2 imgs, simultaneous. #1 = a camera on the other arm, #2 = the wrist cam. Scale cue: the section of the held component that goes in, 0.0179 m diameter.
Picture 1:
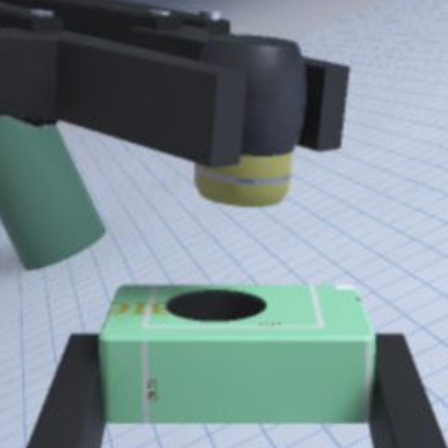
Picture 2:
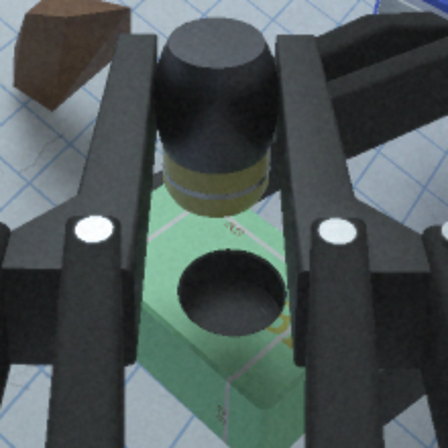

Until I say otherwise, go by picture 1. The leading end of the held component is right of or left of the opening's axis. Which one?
right

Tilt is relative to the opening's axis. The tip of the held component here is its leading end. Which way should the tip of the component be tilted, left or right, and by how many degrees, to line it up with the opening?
Right, 5 degrees

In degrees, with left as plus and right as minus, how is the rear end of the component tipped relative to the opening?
-5°

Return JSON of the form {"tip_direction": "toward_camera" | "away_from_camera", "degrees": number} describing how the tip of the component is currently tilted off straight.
{"tip_direction": "away_from_camera", "degrees": 3}

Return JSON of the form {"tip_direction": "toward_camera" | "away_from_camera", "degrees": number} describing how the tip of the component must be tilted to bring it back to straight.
{"tip_direction": "toward_camera", "degrees": 3}
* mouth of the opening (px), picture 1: (216, 304)
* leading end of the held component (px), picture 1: (241, 195)
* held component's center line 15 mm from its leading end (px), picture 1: (247, 114)
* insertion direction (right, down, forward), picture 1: [0.00, 0.98, 0.22]
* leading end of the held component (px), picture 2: (215, 186)
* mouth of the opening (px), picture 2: (232, 290)
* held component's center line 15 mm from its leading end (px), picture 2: (216, 112)
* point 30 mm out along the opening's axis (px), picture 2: (238, 160)
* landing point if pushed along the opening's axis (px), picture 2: (212, 275)
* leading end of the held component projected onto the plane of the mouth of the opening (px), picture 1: (240, 304)
